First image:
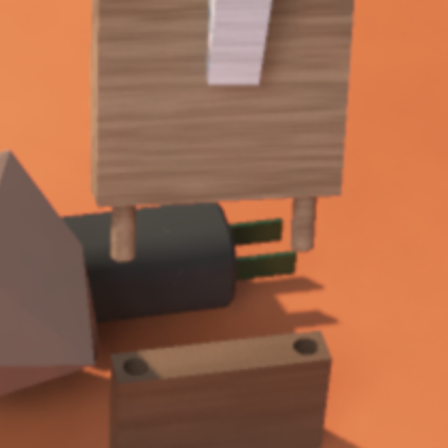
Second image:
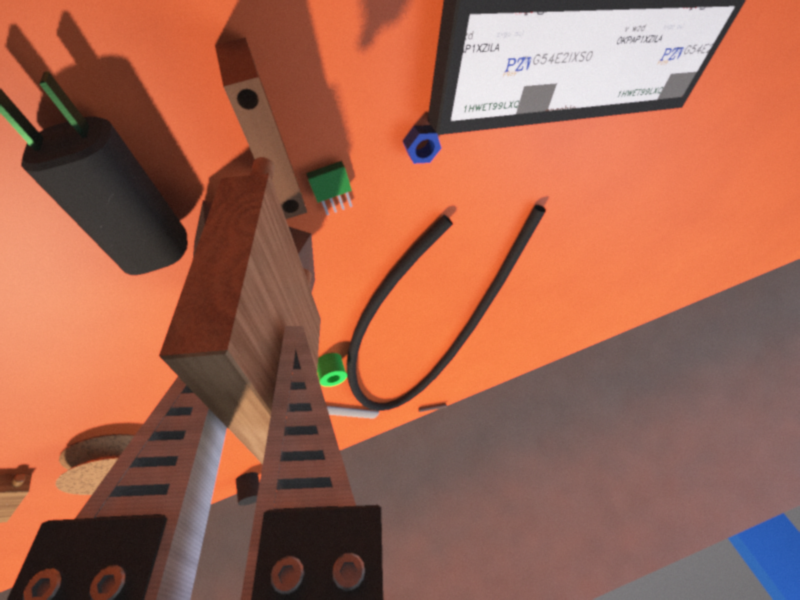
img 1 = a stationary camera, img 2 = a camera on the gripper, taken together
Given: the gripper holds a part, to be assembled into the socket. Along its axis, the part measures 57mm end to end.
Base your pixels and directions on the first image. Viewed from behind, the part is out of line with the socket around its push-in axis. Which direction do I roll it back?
Counterclockwise

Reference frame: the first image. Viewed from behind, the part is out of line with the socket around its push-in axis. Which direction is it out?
Clockwise

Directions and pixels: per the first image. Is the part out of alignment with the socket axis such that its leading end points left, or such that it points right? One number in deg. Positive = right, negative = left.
1

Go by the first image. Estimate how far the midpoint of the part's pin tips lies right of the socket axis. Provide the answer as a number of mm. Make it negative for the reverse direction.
-3.2

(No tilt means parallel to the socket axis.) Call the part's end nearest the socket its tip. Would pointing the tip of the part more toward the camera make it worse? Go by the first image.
Yes

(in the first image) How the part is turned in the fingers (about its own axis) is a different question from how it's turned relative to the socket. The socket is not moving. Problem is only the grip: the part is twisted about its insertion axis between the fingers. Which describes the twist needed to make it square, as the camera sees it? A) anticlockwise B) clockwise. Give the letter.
B

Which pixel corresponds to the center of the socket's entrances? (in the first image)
[221, 356]

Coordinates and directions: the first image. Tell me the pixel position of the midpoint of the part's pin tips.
[212, 253]

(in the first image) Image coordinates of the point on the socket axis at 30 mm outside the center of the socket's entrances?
[229, 247]

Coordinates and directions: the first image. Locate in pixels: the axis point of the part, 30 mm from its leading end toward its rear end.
[218, 113]

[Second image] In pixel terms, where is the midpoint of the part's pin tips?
[286, 225]

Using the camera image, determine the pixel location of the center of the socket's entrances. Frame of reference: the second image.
[271, 159]

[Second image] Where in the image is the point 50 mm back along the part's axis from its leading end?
[257, 393]

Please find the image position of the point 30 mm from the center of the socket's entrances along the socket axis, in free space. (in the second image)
[289, 221]

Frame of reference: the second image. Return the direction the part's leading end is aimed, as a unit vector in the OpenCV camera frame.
[-0.05, -0.77, 0.63]

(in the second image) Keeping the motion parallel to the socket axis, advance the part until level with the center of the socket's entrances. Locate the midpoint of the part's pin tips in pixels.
[270, 168]

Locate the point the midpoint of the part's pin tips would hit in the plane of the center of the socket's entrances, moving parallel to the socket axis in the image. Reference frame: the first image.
[206, 353]

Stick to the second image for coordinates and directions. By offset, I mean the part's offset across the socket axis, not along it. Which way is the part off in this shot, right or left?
It's off to the left.
